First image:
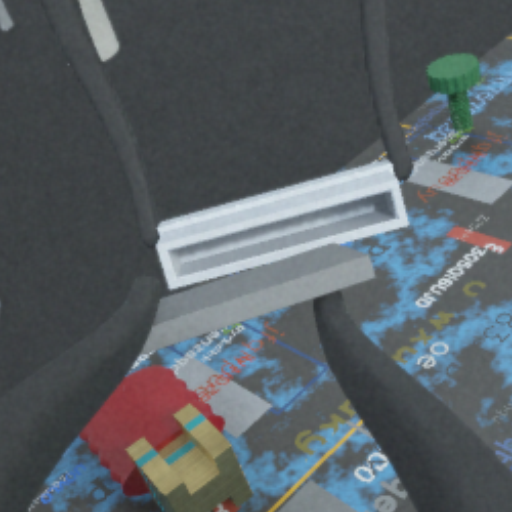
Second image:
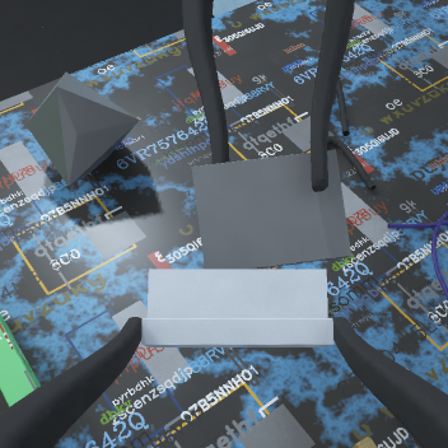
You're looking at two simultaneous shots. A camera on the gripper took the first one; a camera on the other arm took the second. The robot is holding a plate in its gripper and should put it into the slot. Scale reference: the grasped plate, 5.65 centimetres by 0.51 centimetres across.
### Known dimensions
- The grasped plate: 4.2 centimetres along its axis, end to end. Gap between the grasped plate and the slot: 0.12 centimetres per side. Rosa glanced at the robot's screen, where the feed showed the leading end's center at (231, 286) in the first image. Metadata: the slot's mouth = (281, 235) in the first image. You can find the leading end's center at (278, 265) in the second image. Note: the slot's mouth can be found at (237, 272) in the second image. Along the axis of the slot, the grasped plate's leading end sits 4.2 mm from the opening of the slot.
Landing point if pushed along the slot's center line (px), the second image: (278, 276)
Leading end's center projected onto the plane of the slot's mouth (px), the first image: (231, 281)
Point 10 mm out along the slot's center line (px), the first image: (282, 243)

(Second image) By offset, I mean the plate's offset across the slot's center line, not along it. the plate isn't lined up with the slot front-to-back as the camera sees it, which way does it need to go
forward, toward the camera

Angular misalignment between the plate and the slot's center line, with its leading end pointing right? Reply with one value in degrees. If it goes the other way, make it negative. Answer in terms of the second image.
7

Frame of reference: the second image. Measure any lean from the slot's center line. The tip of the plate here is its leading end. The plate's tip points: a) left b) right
b
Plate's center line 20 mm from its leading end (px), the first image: (236, 295)

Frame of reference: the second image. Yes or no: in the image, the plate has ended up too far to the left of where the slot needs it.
No

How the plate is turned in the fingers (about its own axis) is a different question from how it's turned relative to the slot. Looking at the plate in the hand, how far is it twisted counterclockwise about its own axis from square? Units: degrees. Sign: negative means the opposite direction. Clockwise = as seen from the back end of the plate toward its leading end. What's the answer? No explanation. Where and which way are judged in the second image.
21
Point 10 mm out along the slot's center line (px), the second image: (237, 246)
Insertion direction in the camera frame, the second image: [0.00, 0.98, -0.18]
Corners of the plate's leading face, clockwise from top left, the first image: (122, 311), (333, 242), (338, 261), (128, 330)

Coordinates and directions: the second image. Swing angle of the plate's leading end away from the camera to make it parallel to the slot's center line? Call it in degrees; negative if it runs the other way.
-7

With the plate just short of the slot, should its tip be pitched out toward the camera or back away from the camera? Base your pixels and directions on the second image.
Out toward the camera
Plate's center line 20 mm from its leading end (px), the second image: (271, 215)

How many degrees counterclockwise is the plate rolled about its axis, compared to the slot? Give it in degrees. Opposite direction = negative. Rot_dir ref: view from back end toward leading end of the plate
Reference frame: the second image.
2

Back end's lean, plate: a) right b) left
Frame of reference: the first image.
a
